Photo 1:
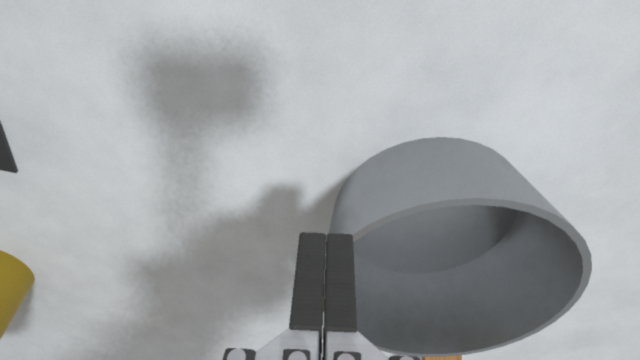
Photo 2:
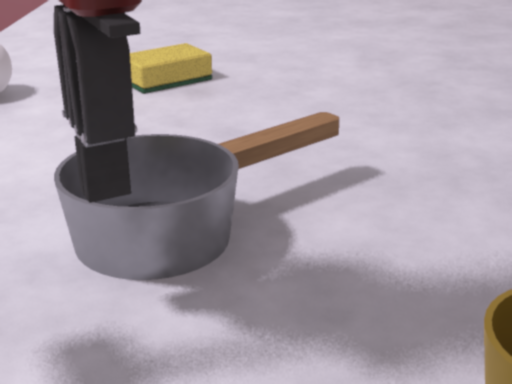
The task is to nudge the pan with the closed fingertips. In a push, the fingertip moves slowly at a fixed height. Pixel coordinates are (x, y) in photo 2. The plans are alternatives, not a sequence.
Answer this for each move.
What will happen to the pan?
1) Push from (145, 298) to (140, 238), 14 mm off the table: It slides, and turns clockwise by about 10° (seen from above).
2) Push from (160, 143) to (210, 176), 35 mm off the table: It slides, and turns clockwise by about 30° (seen from above).
